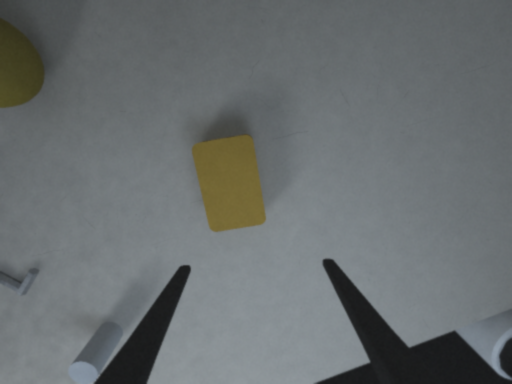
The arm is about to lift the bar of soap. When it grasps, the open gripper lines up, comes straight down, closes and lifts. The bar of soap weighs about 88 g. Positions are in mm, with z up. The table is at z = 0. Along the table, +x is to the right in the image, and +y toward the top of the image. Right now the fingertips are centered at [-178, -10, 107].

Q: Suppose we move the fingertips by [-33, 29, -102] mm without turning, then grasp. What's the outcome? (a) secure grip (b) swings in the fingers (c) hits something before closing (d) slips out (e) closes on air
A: a

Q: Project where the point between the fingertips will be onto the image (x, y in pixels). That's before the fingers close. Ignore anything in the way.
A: [221, 182]

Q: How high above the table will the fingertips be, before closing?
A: 4 mm

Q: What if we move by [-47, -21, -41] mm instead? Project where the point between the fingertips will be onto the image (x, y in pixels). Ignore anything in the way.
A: [196, 261]

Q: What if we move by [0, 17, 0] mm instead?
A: [256, 239]
